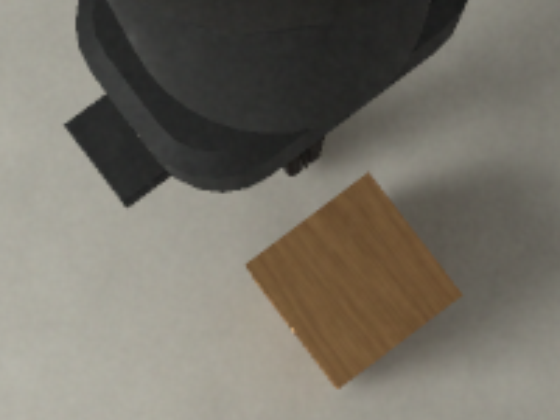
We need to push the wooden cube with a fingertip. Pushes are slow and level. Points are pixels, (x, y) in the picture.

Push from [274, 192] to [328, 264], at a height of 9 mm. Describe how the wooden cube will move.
It slides along with almost no turn.
